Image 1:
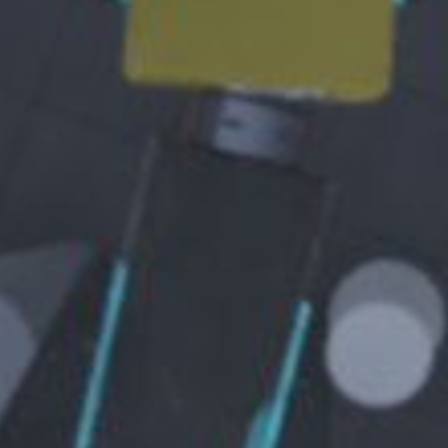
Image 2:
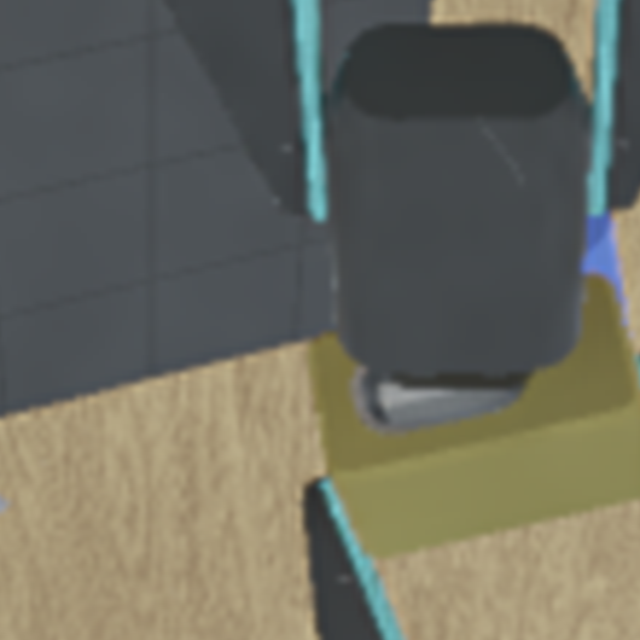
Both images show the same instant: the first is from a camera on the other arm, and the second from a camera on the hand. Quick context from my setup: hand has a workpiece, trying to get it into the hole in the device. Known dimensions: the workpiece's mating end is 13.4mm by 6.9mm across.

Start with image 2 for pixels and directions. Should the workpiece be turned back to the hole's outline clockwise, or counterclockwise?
counterclockwise
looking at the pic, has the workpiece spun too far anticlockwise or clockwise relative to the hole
clockwise
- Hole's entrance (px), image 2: x=440, y=379
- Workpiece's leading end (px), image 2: x=459, y=359
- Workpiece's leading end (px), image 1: x=257, y=101
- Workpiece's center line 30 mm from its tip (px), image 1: x=192, y=361
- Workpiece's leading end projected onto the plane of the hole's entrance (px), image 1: x=258, y=90
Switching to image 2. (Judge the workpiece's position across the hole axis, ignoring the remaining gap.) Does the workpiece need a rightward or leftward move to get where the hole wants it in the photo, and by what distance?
Leftward, 2.0 mm
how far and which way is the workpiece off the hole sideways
2.0 mm right
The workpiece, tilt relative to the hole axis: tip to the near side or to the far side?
Near side
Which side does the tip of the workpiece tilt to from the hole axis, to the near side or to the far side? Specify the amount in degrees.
Near side, 5.1°
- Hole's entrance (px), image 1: x=276, y=91
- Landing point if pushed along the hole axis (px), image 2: x=461, y=366
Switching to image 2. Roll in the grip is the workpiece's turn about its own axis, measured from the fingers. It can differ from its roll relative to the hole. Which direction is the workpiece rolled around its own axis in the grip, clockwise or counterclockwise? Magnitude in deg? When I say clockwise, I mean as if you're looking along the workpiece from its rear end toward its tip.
0.0°
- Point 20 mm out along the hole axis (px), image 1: x=261, y=272
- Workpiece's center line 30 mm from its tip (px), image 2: x=457, y=116
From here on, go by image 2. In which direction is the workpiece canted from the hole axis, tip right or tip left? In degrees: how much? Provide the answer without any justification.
Left, 9.1°
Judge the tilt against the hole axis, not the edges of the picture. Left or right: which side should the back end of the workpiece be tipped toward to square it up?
Left
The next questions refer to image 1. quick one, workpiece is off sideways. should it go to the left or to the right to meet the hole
to the right
